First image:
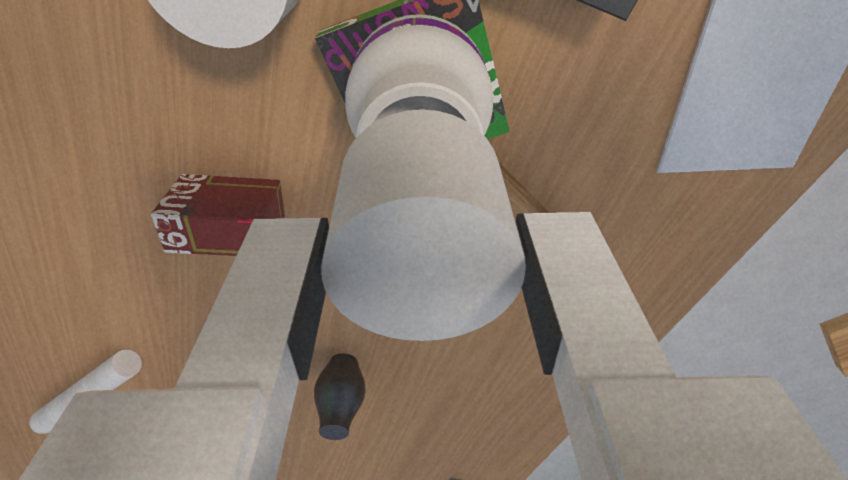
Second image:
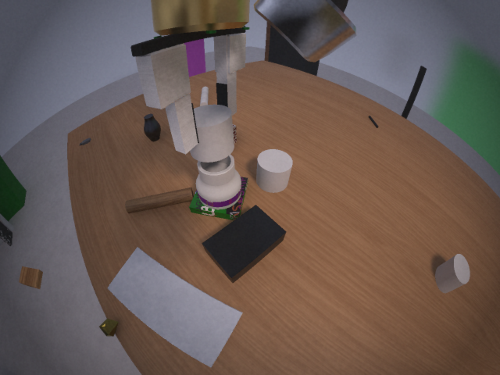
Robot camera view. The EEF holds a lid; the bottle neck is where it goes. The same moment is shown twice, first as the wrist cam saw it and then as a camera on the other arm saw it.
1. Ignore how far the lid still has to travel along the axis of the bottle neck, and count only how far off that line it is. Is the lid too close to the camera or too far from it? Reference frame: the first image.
Too far
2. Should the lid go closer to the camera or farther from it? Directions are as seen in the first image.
Closer
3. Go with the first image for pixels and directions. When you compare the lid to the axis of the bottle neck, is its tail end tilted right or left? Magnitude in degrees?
0 degrees
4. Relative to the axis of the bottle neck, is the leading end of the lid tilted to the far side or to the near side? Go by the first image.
near side
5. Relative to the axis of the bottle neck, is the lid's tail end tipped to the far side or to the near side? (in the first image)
far side
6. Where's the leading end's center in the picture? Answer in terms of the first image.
(420, 183)
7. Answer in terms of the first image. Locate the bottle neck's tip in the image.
(420, 147)
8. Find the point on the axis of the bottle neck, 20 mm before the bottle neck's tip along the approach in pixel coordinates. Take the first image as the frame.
(420, 189)
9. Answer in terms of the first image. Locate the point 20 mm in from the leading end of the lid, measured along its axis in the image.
(422, 239)
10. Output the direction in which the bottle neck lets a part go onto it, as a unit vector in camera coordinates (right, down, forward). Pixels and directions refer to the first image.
[-0.02, -0.63, 0.78]
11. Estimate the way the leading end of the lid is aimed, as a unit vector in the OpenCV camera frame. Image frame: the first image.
[-0.02, -0.66, 0.75]
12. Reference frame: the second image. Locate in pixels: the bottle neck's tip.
(215, 161)
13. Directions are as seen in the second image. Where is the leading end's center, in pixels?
(212, 148)
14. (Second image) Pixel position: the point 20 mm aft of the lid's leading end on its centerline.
(208, 127)
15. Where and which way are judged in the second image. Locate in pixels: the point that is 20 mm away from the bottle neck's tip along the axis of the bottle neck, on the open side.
(213, 142)
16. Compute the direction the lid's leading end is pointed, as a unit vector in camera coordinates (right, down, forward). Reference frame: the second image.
[0.01, 0.66, 0.75]
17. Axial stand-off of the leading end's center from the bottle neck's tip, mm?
14.1 mm
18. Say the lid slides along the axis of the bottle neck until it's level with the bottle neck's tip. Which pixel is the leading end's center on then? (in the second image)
(213, 160)
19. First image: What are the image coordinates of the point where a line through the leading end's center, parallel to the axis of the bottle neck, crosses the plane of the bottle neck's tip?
(420, 154)
